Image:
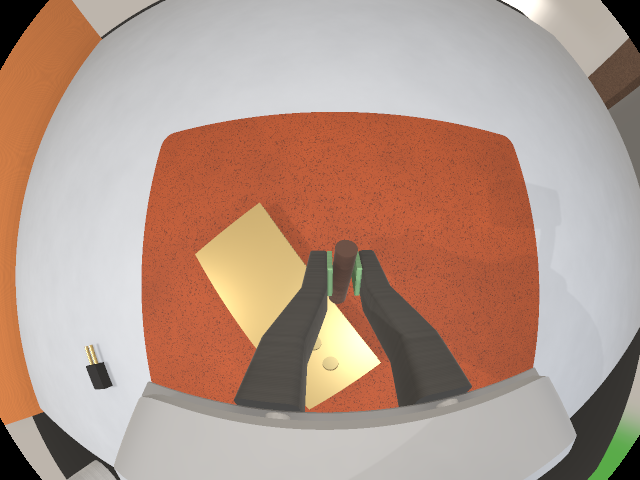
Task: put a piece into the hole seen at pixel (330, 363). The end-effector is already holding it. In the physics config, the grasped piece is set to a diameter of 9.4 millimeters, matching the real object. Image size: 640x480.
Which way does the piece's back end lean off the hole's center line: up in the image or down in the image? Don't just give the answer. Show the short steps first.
Leading end at (337, 296)
30 mm back along its center line: (343, 262)
If it were straight, that would be at (341, 301)
The difference has a component of 38.9 px up in the image
At about 2.34 px/mm, that's 38.9 / 2.34 = 16.6 mm
Its back end leans asin(16.6 / 30) = 34° that way, so its leading end points down in the image
So: Up
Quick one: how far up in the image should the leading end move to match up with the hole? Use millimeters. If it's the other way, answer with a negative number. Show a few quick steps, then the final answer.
Leading end at (337, 296), hole at (330, 363)
Gap along the axis ≈ 10.6 mm
Pushed straight in, it lands at (336, 294)
Its miss has a component of 69.2 px up in the image
Scale that way ≈ 1.6 px/mm
Offset = 69.2 / 1.6 = 43.2 mm
So: -43.2
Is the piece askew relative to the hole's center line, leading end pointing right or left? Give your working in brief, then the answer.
Leading end at (337, 296)
30 mm back along its center line: (343, 262)
If it were straight, that would be at (341, 301)
The difference has a component of 3.7 px right
At about 2.34 px/mm, that's 3.7 / 2.34 = 1.6 mm
Its back end leans asin(1.6 / 30) = 3° that way, so its leading end points left
So: Left
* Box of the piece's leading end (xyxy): [328, 288, 345, 303]
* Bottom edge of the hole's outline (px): (330, 370)
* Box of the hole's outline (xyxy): [322, 356, 338, 370]
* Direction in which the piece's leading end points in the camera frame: [-0.05, 0.67, 0.74]
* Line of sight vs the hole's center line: 21 degrees
